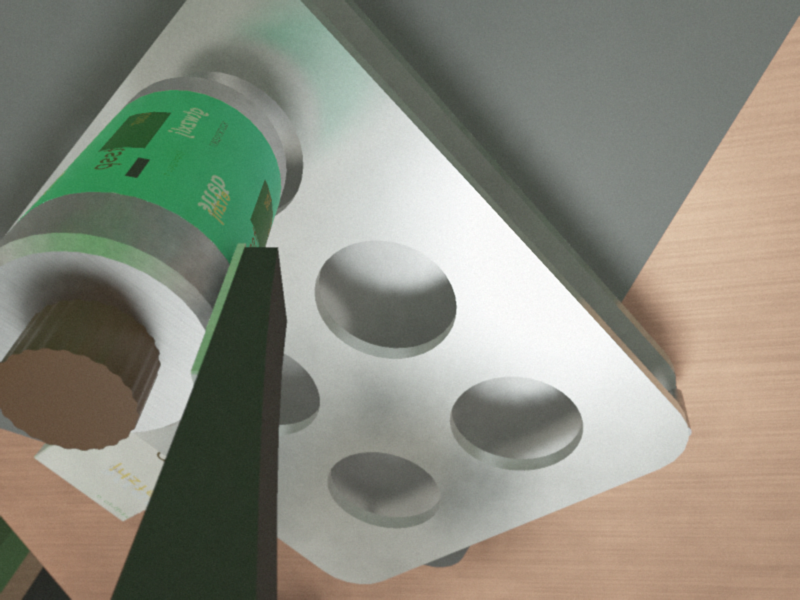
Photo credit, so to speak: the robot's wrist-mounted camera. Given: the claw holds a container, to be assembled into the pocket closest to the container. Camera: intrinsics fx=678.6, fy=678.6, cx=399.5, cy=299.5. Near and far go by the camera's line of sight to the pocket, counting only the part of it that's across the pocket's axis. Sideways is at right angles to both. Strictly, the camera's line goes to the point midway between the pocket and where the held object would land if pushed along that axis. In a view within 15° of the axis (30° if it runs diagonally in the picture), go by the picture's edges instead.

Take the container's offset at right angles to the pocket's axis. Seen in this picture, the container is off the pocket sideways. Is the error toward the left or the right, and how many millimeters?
Toward the left, 3.1 mm
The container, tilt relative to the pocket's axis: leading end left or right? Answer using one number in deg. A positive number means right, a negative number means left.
-6.8
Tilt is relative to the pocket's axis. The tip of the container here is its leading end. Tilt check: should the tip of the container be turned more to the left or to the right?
right
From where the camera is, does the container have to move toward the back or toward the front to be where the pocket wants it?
back
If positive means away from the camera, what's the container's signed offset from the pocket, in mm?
-1.8 mm
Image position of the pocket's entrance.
[225, 152]
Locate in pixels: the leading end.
[203, 157]
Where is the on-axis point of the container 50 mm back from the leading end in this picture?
[144, 263]
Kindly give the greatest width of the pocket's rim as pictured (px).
170 px
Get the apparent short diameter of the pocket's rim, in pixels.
135 px
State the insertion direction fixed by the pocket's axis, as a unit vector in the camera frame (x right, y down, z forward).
[0.17, -0.58, 0.80]
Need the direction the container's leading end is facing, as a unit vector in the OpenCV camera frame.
[0.00, -0.59, 0.81]
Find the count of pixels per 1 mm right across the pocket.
3.9
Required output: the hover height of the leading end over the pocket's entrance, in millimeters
11.2 mm
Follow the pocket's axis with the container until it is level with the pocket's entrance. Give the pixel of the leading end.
[220, 140]
